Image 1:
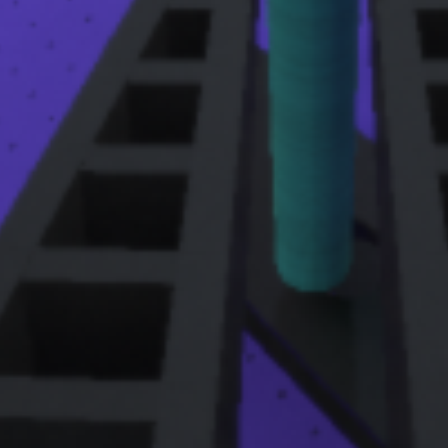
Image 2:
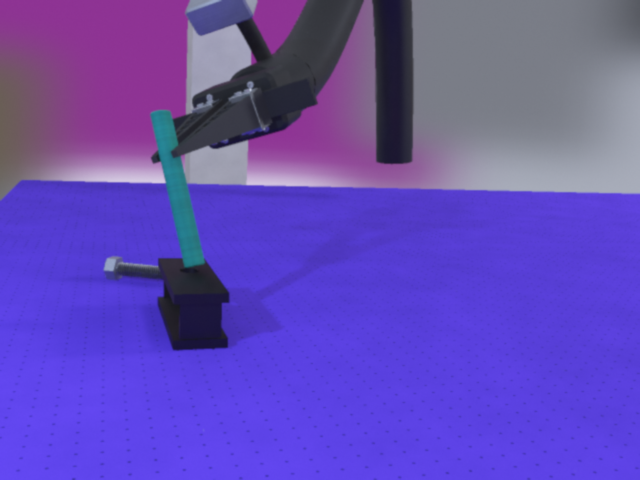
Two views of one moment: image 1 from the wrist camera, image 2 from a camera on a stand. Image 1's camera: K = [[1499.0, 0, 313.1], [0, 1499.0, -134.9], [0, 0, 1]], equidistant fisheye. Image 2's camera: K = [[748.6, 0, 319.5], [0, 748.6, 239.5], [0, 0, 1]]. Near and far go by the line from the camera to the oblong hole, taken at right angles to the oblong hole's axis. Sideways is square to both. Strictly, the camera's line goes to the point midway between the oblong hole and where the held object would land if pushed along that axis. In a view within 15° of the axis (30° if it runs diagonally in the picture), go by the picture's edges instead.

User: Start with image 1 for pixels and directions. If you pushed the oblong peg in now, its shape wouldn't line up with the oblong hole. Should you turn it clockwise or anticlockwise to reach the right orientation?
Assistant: Turn it anticlockwise.

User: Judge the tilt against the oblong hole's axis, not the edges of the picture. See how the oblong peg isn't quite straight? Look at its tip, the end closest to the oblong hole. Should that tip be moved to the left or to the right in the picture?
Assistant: Right

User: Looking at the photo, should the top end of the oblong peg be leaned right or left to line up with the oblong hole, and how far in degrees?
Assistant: Left, 15°

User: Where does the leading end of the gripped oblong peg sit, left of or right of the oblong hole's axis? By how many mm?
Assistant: left, 3.5 mm

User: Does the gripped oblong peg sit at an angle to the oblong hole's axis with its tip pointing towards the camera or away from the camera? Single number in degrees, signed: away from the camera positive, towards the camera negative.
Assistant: 11
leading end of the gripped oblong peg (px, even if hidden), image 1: x=313, y=250
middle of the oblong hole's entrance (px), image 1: x=346, y=256
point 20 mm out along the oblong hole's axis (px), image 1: x=300, y=169
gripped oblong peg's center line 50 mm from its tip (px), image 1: x=313, y=7
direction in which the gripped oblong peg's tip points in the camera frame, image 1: [0.00, 0.73, 0.68]
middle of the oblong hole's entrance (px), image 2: x=189, y=270
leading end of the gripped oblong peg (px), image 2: x=195, y=266
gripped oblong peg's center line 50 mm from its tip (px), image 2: x=176, y=184
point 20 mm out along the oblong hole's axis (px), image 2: x=189, y=237
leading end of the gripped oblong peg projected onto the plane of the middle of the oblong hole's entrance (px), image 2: x=194, y=270
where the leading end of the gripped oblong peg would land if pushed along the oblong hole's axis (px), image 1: x=320, y=261

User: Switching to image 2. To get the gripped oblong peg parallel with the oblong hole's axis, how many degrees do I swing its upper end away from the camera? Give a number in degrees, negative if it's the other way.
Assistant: -12

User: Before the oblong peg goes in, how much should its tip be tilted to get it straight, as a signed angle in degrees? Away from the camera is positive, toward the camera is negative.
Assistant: +12°

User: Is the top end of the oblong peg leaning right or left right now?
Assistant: Left

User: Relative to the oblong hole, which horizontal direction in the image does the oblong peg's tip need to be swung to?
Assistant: Left
